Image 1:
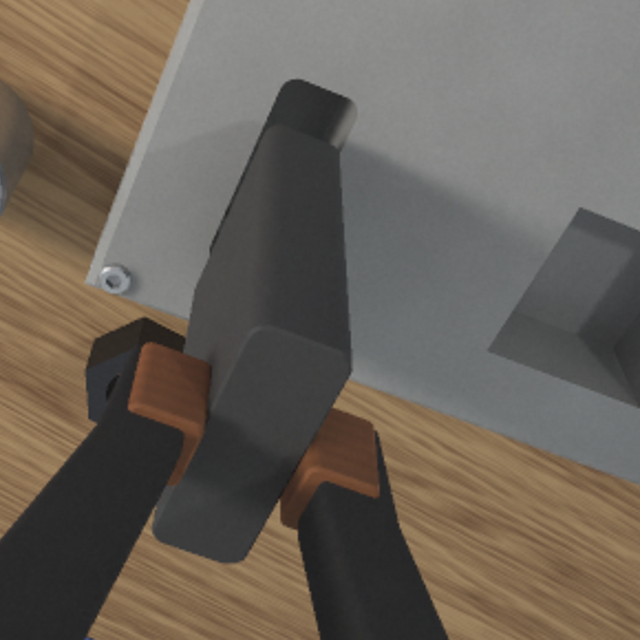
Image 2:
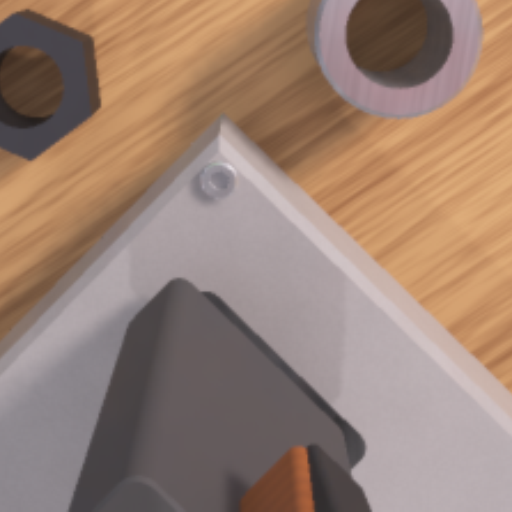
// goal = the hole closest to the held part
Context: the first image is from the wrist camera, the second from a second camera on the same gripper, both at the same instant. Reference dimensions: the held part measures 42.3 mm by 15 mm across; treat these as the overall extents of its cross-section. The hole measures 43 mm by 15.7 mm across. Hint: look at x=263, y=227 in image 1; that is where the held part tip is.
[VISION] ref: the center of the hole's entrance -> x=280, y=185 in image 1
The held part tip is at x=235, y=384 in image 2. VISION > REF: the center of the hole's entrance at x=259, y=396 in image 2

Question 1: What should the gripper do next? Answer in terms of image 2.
Move the held part 4.4 mm right and 5.0 mm away from the camera. Then push it straight in.

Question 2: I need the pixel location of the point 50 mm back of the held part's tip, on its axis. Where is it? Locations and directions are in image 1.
x=252, y=377

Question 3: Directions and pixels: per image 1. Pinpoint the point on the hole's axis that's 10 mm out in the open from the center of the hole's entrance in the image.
x=279, y=207

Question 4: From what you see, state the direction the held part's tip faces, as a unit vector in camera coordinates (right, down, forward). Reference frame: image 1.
[0.07, -0.51, 0.86]

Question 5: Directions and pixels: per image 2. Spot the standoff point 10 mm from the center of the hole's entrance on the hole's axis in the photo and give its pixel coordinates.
x=260, y=421

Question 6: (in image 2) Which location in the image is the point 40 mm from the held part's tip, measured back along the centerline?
x=232, y=507

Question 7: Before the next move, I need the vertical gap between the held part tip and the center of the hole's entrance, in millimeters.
6.7 mm

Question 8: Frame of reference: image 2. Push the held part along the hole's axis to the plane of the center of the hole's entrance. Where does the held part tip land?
x=235, y=368

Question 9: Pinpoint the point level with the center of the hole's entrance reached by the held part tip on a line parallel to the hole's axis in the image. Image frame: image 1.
x=264, y=211
